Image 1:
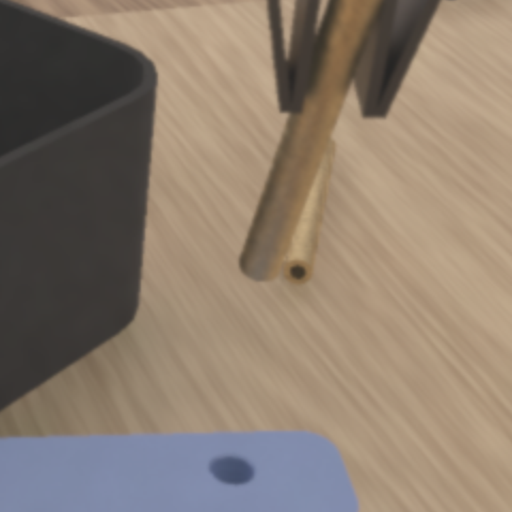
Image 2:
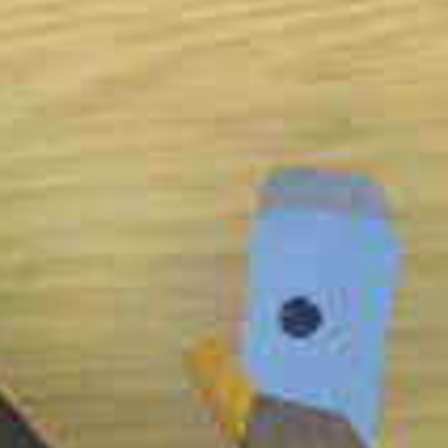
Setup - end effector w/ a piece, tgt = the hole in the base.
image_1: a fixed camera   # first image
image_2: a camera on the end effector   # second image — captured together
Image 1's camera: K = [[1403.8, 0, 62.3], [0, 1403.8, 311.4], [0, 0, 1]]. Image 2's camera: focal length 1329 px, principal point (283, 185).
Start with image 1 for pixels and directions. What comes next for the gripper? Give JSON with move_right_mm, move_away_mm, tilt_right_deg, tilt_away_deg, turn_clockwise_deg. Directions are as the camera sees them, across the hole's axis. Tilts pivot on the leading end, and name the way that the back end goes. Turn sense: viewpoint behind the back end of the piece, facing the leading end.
{"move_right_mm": 0.3, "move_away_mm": -13.8, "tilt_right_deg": -8, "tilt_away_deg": 15, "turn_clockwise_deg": 0}
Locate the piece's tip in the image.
(259, 265)
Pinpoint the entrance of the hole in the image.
(232, 468)
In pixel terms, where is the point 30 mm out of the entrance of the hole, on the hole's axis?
(253, 316)
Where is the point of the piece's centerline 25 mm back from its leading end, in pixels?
(300, 152)
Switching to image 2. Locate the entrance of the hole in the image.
(299, 318)
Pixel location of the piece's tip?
(206, 360)
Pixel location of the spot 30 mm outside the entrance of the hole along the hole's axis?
(297, 392)
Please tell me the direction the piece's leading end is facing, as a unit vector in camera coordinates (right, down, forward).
[-0.27, -0.21, 0.94]
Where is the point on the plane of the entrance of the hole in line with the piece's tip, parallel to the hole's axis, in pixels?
(220, 289)
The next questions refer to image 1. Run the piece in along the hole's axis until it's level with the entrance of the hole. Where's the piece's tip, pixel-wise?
(238, 416)
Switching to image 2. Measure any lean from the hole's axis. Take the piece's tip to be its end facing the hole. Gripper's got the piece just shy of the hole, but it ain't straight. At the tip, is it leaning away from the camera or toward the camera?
Away
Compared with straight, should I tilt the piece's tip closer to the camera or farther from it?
Closer to the camera.
